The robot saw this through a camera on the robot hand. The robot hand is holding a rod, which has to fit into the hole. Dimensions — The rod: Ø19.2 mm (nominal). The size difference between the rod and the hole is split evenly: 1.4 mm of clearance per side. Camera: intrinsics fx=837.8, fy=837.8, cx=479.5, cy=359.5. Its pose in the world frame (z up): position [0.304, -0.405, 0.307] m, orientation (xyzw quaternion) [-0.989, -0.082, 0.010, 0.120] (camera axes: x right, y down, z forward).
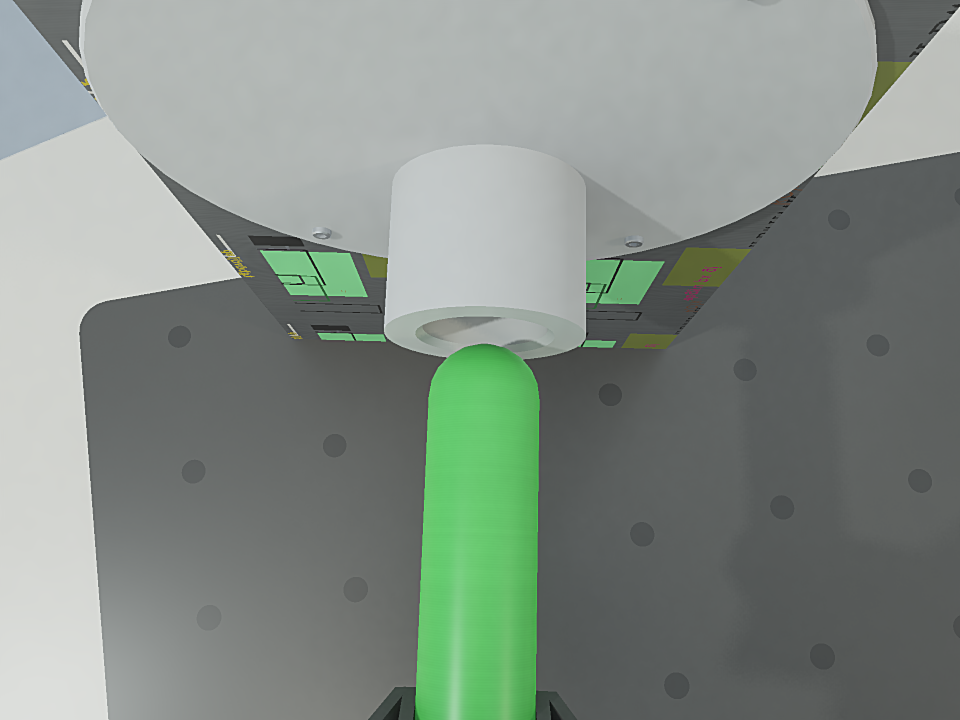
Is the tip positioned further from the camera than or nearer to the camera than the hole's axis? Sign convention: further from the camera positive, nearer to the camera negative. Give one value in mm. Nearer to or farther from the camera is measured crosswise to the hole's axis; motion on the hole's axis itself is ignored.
+1.2
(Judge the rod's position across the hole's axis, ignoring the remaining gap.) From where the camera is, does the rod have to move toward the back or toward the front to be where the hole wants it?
front
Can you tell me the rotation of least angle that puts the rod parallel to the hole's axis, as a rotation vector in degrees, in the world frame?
[0, 0, 0]
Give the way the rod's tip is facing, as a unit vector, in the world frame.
[-0.14, 0.99, 0.01]
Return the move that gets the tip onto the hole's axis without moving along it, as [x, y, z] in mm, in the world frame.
[-0.2, 0.0, 1.2]
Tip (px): (485, 346)
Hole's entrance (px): (484, 336)
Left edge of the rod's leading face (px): (474, 346)
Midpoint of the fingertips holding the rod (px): (475, 712)
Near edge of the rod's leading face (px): (485, 343)
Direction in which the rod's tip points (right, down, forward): [0.03, -0.97, 0.23]
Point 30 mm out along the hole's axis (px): (479, 510)
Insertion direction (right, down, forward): [0.03, -0.97, 0.24]
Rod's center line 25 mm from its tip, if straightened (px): (481, 489)
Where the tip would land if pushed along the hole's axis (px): (485, 338)
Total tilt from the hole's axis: 0°
